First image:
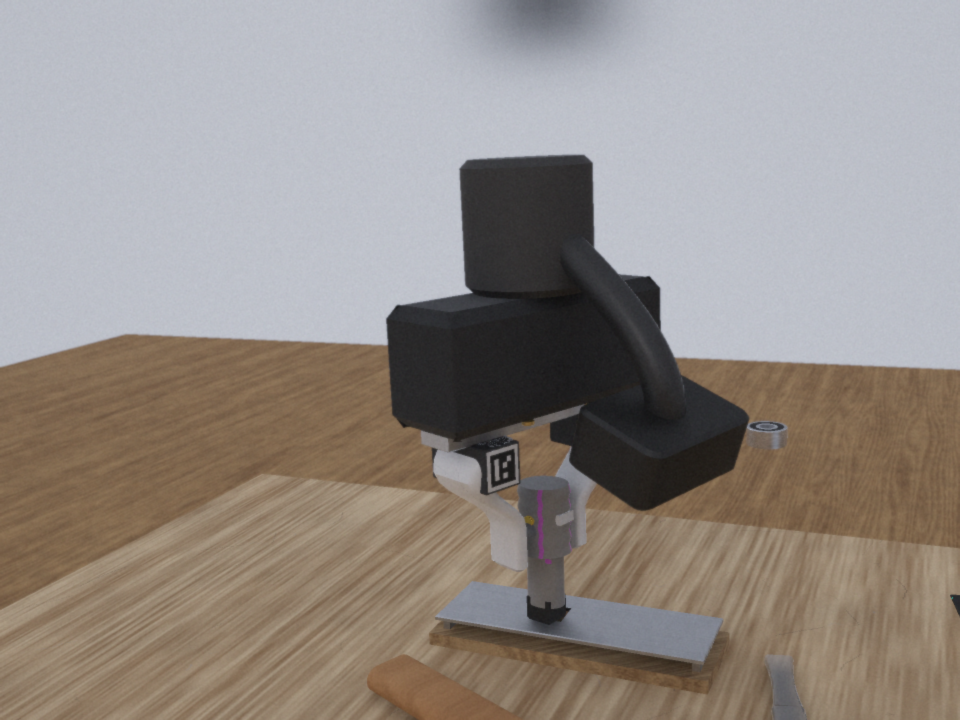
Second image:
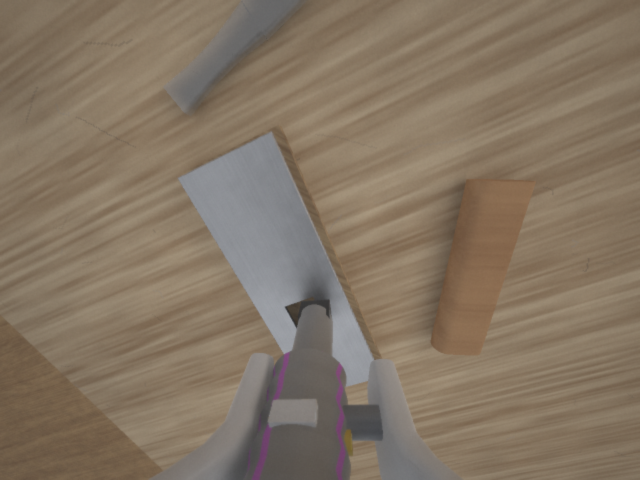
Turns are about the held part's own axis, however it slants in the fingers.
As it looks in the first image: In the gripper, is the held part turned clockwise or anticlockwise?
anticlockwise
